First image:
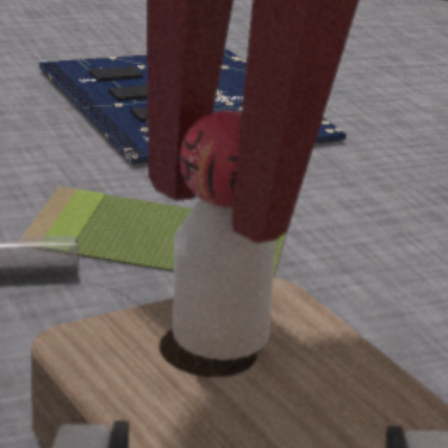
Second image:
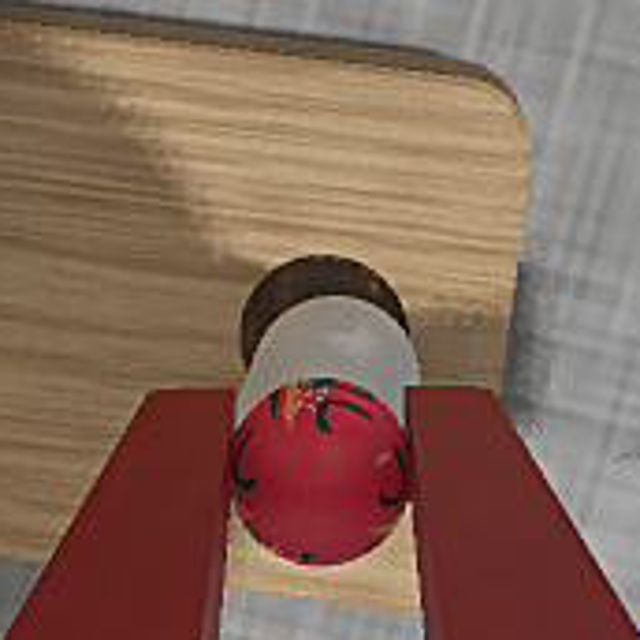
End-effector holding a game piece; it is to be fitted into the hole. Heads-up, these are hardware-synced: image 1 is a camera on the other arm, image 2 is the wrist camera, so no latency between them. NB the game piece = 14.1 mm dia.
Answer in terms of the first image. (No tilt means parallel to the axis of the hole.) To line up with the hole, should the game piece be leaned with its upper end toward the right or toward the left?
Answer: Its upper end should be leaned toward the right.
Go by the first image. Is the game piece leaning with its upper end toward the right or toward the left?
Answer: Its upper end is leaning toward the left.
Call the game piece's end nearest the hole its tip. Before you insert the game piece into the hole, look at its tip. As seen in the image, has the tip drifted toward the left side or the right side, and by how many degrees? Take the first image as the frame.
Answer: The right side, 4 degrees
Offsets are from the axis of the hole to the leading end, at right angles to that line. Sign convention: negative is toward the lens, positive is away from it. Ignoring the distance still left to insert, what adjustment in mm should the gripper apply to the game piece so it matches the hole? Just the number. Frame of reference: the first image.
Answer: -2.9
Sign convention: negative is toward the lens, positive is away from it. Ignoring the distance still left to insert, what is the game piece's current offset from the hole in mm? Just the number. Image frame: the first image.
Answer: 2.9
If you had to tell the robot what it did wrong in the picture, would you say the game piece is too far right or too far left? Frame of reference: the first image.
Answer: I'd say it's too far right.
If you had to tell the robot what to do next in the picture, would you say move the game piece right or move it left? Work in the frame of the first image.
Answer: I'd say move it left.
